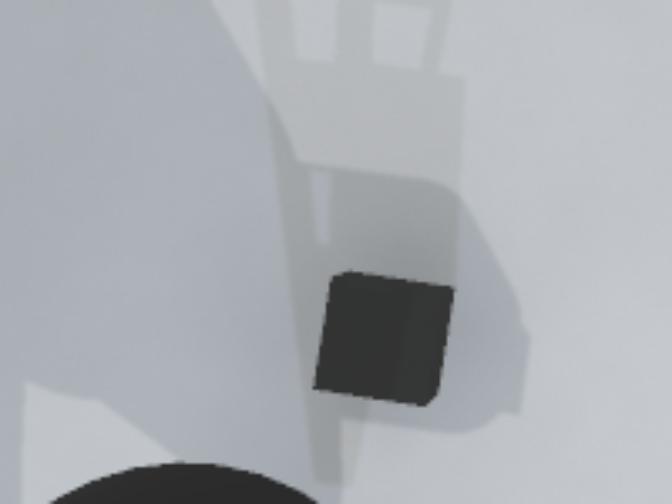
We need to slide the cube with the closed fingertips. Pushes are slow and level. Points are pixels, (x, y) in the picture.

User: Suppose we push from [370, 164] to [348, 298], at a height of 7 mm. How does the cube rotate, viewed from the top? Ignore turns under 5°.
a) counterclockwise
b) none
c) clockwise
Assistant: a
